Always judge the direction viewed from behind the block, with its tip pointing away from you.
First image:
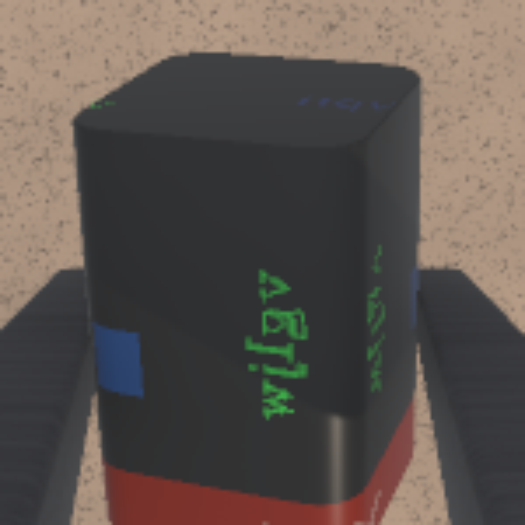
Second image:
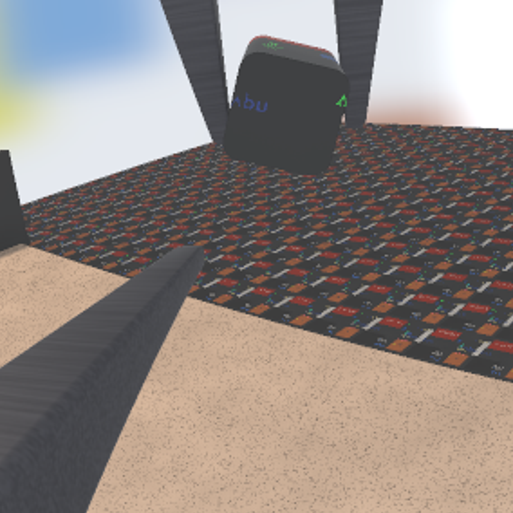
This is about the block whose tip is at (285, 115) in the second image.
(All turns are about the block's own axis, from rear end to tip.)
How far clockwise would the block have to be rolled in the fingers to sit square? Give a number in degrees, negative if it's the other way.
20
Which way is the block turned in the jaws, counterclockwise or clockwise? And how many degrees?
counterclockwise, 20°
